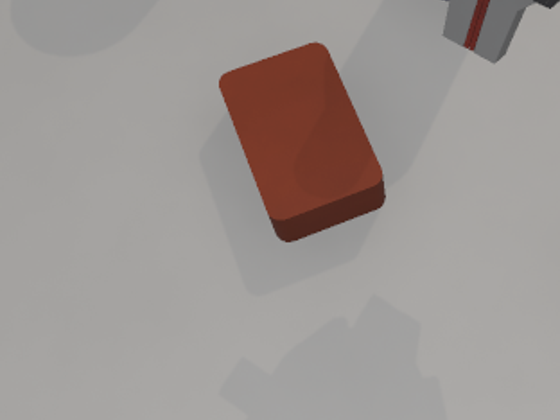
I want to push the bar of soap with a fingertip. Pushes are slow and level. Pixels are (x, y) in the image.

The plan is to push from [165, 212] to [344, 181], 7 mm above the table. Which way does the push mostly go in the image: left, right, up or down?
right

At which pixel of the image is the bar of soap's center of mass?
[302, 140]

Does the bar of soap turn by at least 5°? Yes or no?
Yes
